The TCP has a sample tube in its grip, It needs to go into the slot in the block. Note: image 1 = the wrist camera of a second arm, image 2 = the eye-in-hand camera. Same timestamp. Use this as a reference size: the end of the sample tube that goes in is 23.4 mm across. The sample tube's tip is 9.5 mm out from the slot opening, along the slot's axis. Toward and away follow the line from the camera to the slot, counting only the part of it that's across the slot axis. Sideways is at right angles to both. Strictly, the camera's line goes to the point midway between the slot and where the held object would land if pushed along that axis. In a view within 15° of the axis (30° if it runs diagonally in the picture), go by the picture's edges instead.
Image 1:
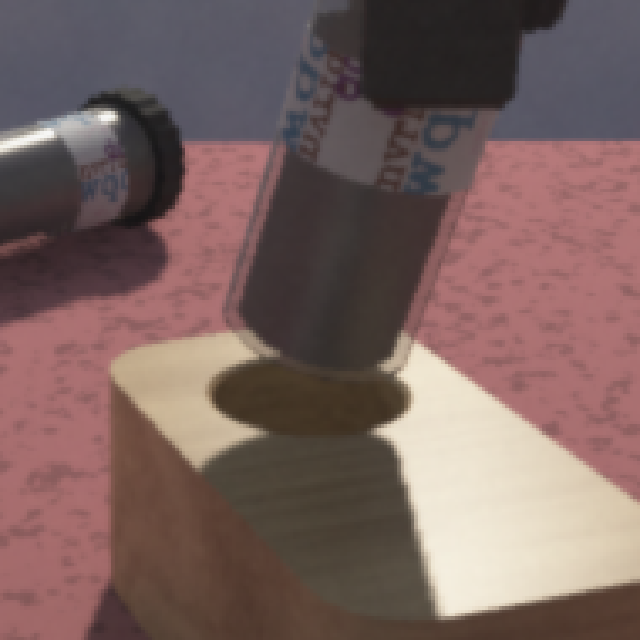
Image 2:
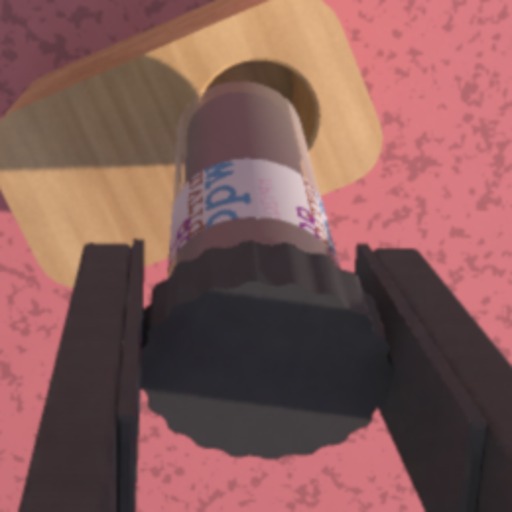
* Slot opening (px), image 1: (308,393)
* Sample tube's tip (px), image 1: (312,339)
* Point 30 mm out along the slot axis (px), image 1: (318,168)
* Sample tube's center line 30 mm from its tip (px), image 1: (387,114)
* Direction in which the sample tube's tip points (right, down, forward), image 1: [-0.19, 0.84, 0.50]
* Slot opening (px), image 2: (257,119)
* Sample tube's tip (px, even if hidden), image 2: (238,133)
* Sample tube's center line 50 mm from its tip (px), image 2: (261,364)
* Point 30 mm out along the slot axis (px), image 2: (286,175)
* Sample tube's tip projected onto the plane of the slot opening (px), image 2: (232,118)
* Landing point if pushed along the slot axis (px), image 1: (309,409)
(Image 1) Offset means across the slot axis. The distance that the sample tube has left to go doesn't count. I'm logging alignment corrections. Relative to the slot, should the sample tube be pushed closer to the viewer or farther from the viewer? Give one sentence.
It should be pushed farther from the viewer.
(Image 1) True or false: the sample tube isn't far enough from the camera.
True
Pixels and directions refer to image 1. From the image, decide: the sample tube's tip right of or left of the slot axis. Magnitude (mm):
Right, 0.2 mm
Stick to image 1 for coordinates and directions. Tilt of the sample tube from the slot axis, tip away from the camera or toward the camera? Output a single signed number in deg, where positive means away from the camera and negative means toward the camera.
3
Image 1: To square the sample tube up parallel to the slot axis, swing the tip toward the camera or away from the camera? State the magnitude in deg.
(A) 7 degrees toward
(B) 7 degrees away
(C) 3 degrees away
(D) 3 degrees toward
D
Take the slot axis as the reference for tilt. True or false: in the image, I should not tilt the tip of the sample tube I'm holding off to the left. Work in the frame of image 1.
True
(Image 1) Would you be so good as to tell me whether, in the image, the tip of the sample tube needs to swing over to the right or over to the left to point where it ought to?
It needs to swing 14° over to the right.
